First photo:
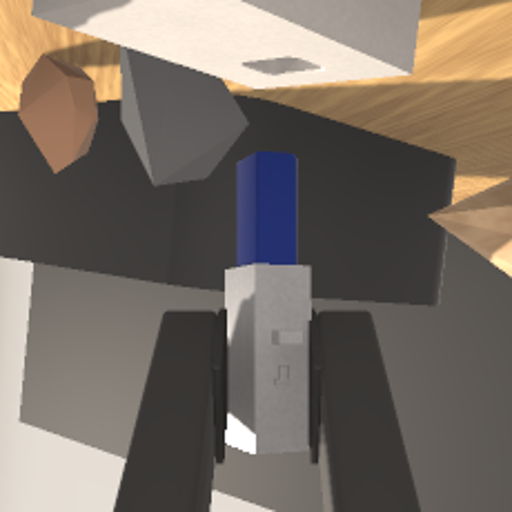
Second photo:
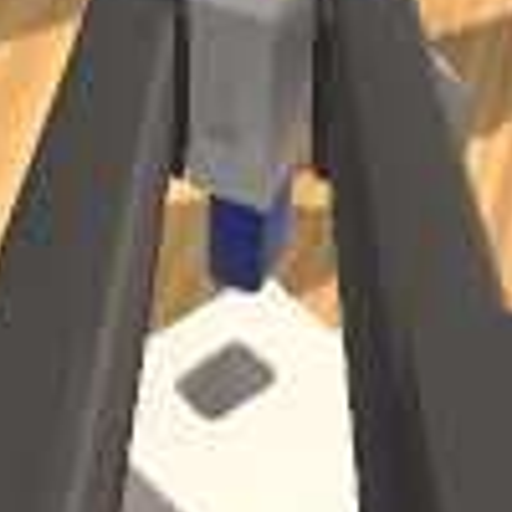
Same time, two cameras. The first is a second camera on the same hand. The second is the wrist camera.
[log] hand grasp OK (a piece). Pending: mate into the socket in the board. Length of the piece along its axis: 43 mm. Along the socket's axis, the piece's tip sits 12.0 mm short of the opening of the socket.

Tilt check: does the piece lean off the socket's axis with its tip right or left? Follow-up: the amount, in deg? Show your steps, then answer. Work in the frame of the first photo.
Tip at [266, 158]
30 mm back along its center line: [266, 359]
If it were straight, that would be at [244, 356]
The difference has a component of 21.8 px right
At about 6.65 px/mm, that's 21.8 / 6.65 = 3.3 mm
Its tail end leans asin(3.3 / 30) = 6° that way, so its tip points left
Final answer: left, 6°

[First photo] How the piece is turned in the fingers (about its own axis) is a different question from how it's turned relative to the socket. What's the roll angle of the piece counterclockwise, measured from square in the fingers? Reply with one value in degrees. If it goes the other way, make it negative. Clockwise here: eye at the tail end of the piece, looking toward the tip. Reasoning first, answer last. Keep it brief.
Across its tip, its midline runs from [247, 157] to [285, 160]
Square in the fingers, that would run from [245, 158] to [286, 158]
So it's rolled about 23° clockwise
Final answer: -23

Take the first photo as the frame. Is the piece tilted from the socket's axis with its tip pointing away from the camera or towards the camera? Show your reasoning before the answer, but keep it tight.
If it were straight, the piece would be seen about 83° from end-on
It's seen about 78° from end-on
Its tail end leans 83 - 78 = 5° towards the camera, so its tip points away from the camera
Final answer: away

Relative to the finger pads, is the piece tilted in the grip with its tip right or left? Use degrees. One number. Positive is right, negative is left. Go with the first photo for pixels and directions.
0

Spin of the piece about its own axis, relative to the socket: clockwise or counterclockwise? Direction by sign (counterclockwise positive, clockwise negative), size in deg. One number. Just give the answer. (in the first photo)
24

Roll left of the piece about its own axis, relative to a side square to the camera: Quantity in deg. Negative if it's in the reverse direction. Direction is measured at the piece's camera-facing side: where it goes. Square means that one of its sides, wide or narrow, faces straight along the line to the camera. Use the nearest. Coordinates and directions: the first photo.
-22

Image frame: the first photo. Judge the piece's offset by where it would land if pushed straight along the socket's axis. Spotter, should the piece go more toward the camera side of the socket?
Yes

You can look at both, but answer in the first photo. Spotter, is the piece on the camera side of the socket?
No
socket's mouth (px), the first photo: [282, 66]
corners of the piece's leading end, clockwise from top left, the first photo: [235, 163], [259, 150], [298, 154], [272, 166]
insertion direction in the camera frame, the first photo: [0.11, -0.99, -0.07]
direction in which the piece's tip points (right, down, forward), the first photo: [0.00, -1.00, 0.02]
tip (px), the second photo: [248, 256]
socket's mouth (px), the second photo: [224, 379]
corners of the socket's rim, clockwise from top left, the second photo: [166, 382], [237, 337], [281, 377], [210, 424]
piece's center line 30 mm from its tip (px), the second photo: [253, 63]
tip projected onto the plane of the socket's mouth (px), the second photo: [234, 329]
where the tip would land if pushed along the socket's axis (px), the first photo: [275, 77]
